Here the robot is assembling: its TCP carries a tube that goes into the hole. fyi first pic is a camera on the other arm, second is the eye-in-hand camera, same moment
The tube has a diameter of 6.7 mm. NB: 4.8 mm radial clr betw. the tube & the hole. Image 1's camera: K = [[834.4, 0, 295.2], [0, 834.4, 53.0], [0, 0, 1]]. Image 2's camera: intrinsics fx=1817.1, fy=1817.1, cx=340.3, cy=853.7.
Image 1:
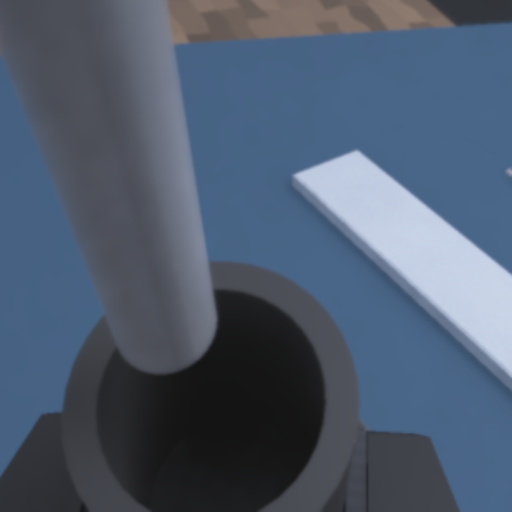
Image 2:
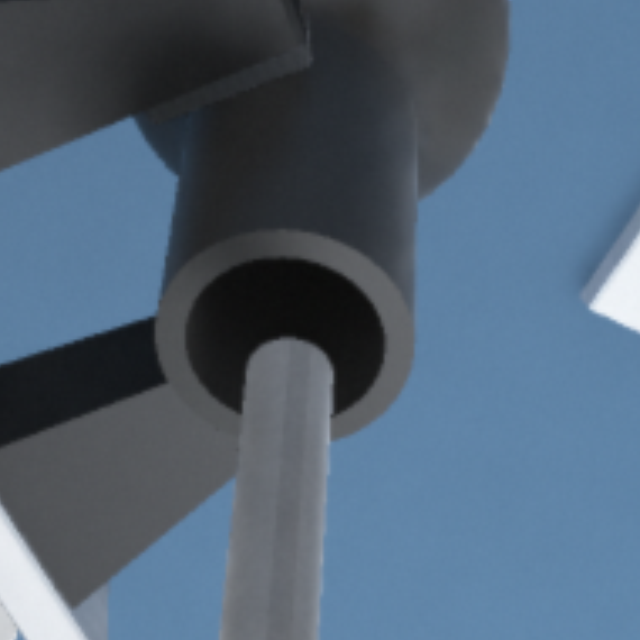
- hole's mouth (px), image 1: (211, 396)
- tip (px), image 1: (165, 322)
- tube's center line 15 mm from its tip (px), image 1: (132, 202)
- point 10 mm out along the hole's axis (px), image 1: (200, 340)
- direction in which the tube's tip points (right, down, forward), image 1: [0.00, 0.66, 0.75]
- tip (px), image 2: (289, 374)
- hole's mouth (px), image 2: (285, 344)
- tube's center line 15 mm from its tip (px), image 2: (279, 505)
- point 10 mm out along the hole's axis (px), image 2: (278, 424)
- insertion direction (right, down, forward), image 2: [0.03, -0.79, 0.61]
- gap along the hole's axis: 8 mm
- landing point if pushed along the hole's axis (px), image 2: (294, 311)
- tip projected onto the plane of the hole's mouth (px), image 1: (177, 368)

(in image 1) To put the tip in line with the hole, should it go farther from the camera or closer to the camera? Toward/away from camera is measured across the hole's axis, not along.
closer

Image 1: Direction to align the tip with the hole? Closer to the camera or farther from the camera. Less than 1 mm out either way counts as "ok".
closer

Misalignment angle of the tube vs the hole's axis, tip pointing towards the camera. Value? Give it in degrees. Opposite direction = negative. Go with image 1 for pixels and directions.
0

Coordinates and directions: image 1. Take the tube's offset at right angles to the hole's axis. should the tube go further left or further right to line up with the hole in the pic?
further right
